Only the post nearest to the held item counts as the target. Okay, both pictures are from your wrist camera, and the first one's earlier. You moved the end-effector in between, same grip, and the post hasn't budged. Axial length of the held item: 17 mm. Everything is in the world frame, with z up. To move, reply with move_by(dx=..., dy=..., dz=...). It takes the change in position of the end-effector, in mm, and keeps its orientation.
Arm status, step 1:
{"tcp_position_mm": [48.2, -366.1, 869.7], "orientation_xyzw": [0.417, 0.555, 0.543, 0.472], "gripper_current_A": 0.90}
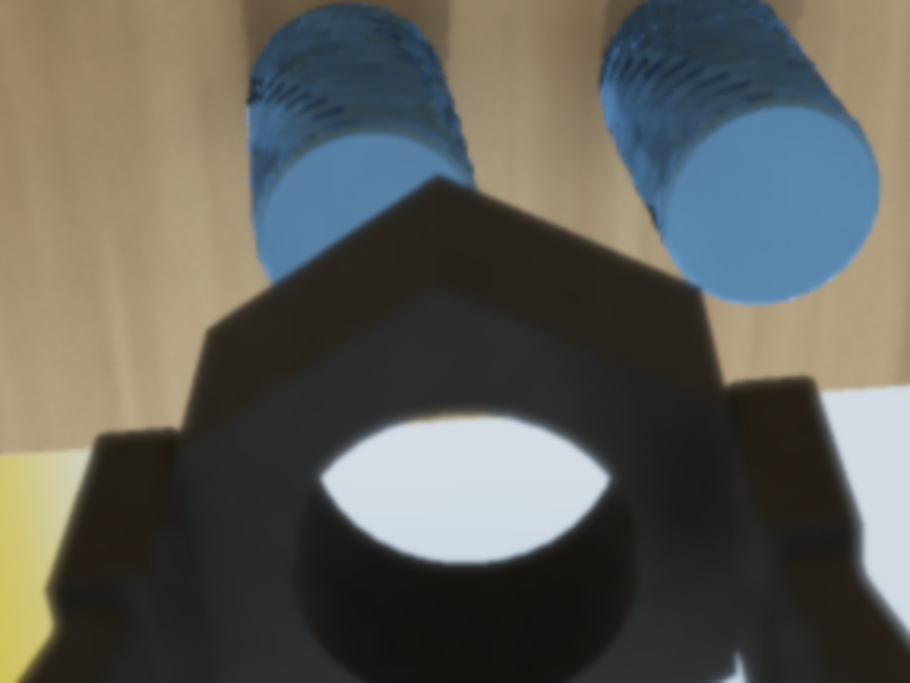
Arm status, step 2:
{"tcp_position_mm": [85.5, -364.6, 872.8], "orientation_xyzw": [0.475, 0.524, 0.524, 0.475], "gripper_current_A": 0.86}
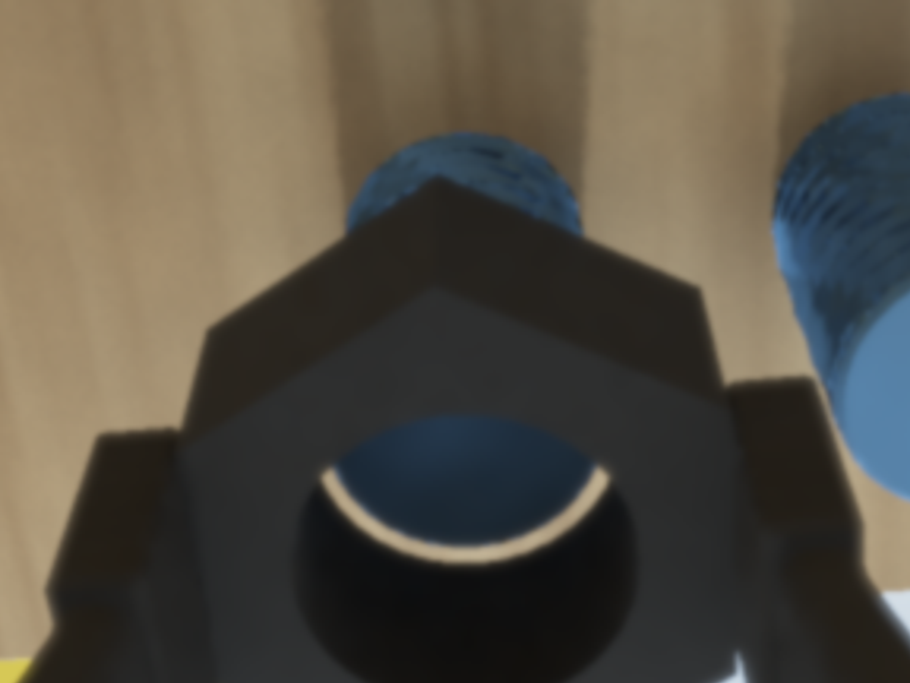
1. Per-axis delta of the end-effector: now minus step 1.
[37.3, 1.5, 3.1]
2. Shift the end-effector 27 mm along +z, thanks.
move_by(dx=0.0, dy=0.0, dz=27.0)
